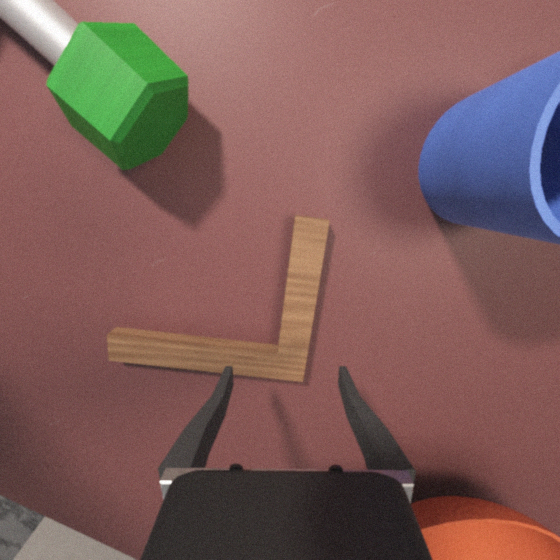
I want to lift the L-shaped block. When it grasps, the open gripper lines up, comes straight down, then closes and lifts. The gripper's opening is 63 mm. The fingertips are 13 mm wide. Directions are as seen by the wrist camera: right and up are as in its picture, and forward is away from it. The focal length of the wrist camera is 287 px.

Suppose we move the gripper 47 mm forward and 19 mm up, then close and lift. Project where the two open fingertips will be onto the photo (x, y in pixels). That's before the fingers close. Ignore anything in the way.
(243, 329) and (326, 329)

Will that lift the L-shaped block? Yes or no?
Yes

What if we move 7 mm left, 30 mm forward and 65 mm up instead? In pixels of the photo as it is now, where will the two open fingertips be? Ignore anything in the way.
(229, 268) and (319, 268)

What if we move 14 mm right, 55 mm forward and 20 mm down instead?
(261, 376) and (341, 377)

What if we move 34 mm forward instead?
(240, 359) and (328, 360)

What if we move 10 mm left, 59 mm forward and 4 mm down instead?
(233, 356) and (311, 356)
